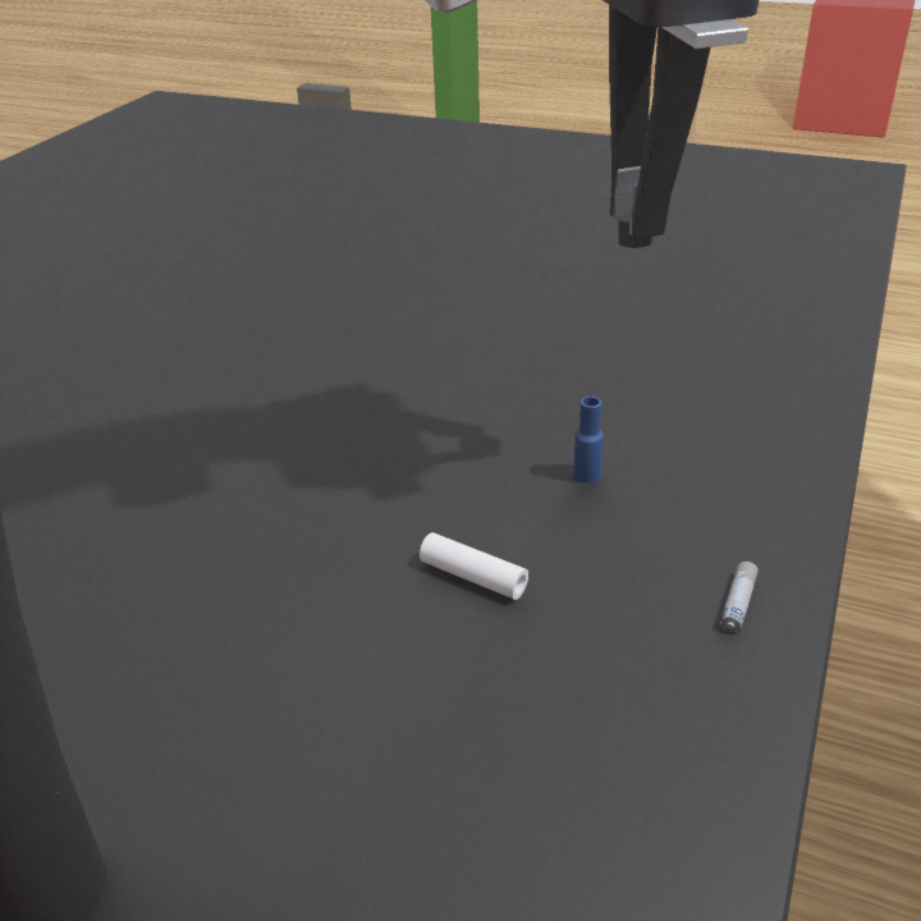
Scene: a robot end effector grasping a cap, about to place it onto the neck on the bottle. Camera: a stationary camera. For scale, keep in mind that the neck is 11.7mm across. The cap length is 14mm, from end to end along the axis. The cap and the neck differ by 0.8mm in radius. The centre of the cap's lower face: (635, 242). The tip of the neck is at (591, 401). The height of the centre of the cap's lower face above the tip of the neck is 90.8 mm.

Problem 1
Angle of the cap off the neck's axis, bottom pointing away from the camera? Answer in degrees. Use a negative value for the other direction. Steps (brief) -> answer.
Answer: Bottom at (635, 242)
10 mm back along its center line: (635, 224)
If it were straight, that would be at (636, 225)
The difference has a component of 0.9 px away from the camera
At about 0.75 px/mm, that's 0.9 / 0.75 = 1.2 mm
Its upper end leans asin(1.2 / 10) = 7° that way, so its bottom points towards the camera
=> -7
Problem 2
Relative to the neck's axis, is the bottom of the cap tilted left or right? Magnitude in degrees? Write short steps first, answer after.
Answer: Bottom at (635, 242)
10 mm back along its center line: (635, 224)
If it were straight, that would be at (636, 225)
The difference has a component of 1.1 px left
At about 1.92 px/mm, that's 1.1 / 1.92 = 0.6 mm
Its upper end leans asin(0.6 / 10) = 3° that way, so its bottom points right
=> 3 deg right
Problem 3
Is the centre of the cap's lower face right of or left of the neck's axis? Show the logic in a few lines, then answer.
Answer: Bottom at (635, 242), neck at (591, 401)
Gap along the axis ≈ 90.8 mm
Pushed straight on, it lands at (624, 387)
Its miss has a component of 32.2 px right
Scale that way ≈ 1.73 px/mm
Offset = 32.2 / 1.73 = 18.6 mm
=> Right
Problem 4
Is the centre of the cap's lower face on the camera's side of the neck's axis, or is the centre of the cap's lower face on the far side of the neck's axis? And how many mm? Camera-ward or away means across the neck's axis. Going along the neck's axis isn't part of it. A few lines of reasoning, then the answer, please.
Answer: Bottom at (635, 242), neck at (591, 401)
Gap along the axis ≈ 90.8 mm
Pushed straight on, it lands at (624, 387)
Its miss has a component of 16.3 px away from the camera
Scale that way ≈ 0.92 px/mm
Offset = 16.3 / 0.92 = 17.7 mm
=> 17.7 mm to the far side
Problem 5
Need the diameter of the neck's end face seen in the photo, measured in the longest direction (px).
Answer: 20
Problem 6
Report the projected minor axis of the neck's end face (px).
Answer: 11
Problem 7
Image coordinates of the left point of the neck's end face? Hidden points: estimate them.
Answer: (580, 401)
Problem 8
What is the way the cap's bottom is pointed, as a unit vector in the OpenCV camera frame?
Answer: [0.07, 0.87, 0.49]
